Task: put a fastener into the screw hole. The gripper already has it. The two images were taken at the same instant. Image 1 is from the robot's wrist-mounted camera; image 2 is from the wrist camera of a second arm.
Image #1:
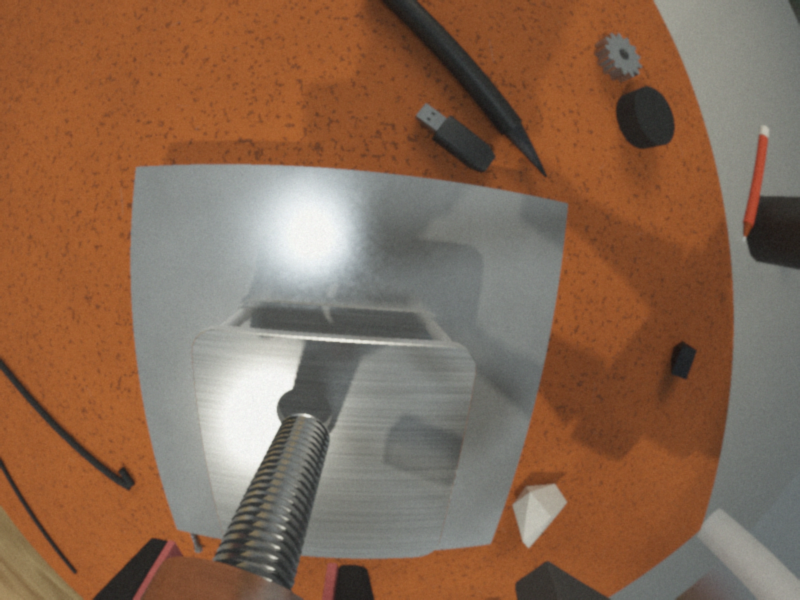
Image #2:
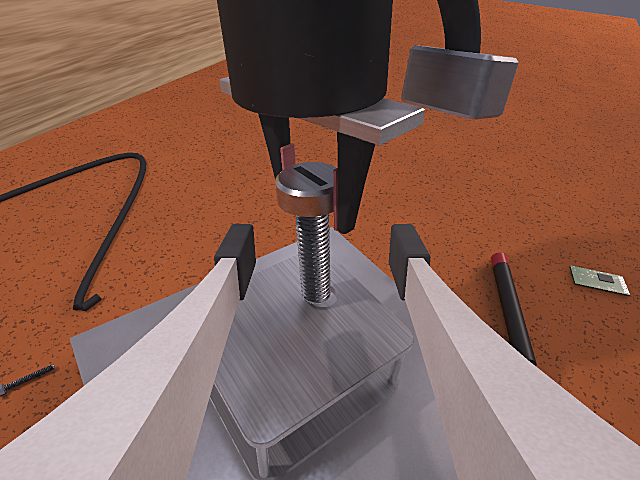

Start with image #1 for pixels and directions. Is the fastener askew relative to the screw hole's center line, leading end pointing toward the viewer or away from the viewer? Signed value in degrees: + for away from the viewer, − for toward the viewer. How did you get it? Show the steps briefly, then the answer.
If it were straight, the fastener would be seen about 34° from end-on
It's seen about 36° from end-on
Its back end leans 36 - 34 = 2° away from the viewer, so its leading end points toward the viewer
Final answer: -2
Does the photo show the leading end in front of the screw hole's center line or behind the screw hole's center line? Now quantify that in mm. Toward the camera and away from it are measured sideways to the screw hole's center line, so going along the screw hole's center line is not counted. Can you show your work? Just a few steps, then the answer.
Image #1: leading end at [304, 434], screw hole at [303, 412]
Image #2: leading end at [316, 294], screw hole at [322, 295]
Let g be the gap along the axis, d the offset away from image #1's camera, and s the offset to the right in image #1
s ≈ 1.7 mm
In image #1 it looks 6.4 mm out along the axis: 0.5 g + 0.86 d - 0.01 s = 6.4
In image #2 it looks 0.2 mm out along the axis: 0.66 g - 0.35 d - 0.66 s = 0.2
Solving: g = 4.6 mm, d = 4.8 mm
Final answer: Behind, 4.8 mm
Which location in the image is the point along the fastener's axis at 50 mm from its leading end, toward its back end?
[253, 572]
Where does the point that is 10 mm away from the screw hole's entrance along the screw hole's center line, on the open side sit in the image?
[299, 430]
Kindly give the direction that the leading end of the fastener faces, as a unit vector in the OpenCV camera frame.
[-0.02, -0.20, 0.98]
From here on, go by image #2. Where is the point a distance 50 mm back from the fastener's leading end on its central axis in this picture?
[312, 215]
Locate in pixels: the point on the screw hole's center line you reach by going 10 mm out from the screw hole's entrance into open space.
[323, 282]
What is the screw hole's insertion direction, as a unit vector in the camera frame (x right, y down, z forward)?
[-0.05, 0.76, 0.65]
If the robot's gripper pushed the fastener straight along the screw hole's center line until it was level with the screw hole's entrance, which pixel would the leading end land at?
[315, 299]
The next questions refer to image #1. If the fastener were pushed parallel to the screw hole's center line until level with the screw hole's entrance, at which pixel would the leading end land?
[306, 426]
